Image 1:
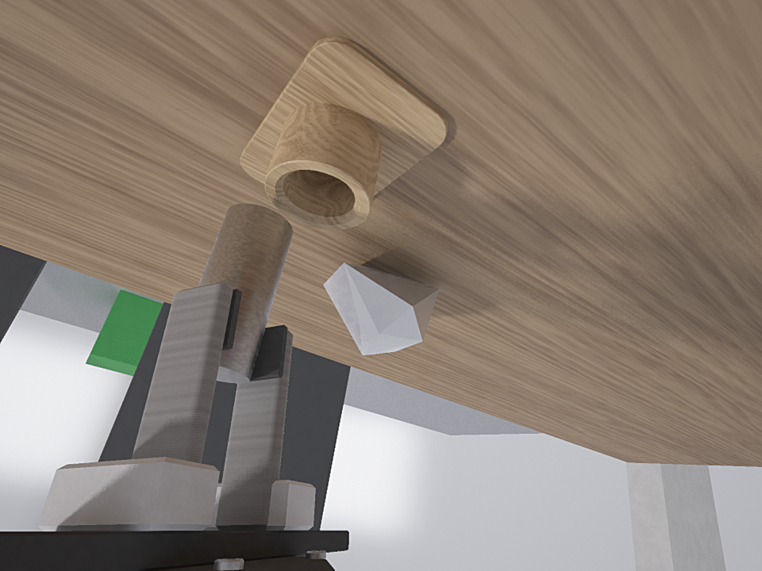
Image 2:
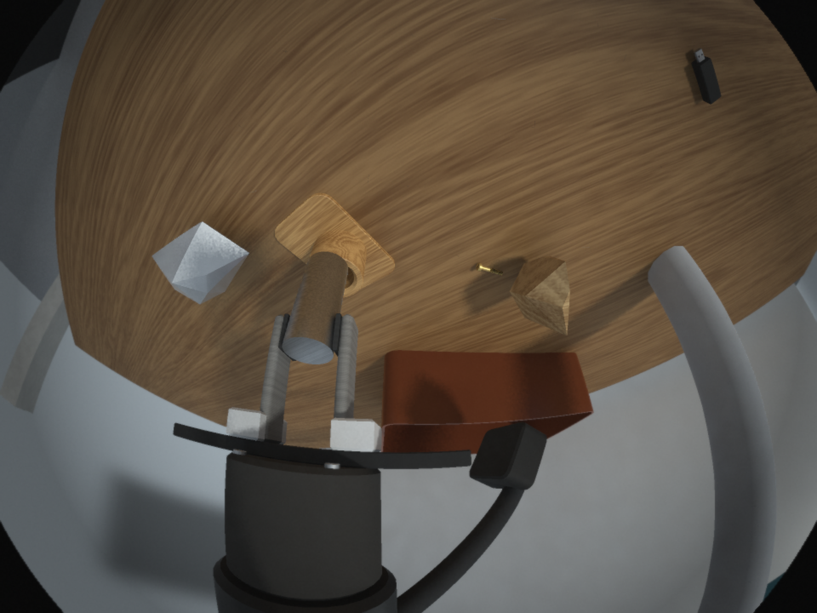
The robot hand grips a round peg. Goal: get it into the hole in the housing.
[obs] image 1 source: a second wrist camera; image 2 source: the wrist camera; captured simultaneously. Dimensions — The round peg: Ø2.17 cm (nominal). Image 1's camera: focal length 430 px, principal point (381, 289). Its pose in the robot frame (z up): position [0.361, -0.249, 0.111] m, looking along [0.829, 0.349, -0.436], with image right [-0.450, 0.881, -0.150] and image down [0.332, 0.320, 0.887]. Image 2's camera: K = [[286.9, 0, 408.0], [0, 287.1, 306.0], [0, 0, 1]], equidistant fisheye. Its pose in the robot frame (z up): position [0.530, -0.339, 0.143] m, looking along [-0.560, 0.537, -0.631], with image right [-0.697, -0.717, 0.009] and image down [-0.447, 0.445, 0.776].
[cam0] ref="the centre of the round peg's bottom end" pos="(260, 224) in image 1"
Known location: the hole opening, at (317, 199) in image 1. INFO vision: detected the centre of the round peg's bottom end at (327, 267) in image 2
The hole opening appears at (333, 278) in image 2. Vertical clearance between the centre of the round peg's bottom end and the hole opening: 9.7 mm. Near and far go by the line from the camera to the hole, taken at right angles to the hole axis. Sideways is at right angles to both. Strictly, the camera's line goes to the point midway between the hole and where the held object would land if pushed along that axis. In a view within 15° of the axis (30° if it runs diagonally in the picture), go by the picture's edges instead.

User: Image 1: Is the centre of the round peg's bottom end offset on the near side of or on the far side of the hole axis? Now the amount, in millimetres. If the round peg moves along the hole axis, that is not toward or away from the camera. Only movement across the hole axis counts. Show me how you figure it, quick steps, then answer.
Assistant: Image 1: tip at (260, 224), hole at (317, 199)
Image 2: tip at (327, 267), hole at (333, 278)
Let g be the gap along the axis, d the offset away from image 1's camera, and s the offset to the right in image 1
s ≈ -15.1 mm
In image 1 it looks 13.0 mm out along the axis: 0.81 g + 0.58 d + 0.04 s = 13.0
In image 2 it looks -4.3 mm across the axis (right is positive): -0.95 d - 0.32 s = -4.3
Solving: g = 9.9 mm, d = 9.6 mm
So: 9.6 mm to the far side

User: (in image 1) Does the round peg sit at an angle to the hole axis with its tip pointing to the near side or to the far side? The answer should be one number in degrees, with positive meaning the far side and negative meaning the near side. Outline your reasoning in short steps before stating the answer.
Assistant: If it were straight, the round peg would be seen about 60° from end-on
It's seen about 60° from end-on
Its rear end leans 60 - 60 = 0°
So: 0

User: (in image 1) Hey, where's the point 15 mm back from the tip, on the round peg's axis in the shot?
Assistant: (246, 263)

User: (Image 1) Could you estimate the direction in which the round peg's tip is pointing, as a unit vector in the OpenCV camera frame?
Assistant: [0.16, -0.89, 0.43]

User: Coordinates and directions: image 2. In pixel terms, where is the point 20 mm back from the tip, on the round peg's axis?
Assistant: (320, 296)

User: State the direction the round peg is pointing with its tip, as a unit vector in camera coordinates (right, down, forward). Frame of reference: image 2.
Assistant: [-0.01, -0.77, 0.64]

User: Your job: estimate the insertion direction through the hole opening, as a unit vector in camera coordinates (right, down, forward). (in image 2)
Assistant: [-0.01, -0.78, 0.63]

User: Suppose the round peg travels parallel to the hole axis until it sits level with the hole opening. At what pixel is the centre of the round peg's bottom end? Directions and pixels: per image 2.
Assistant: (330, 255)

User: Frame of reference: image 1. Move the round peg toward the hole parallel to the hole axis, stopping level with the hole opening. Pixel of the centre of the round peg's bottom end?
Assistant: (268, 200)
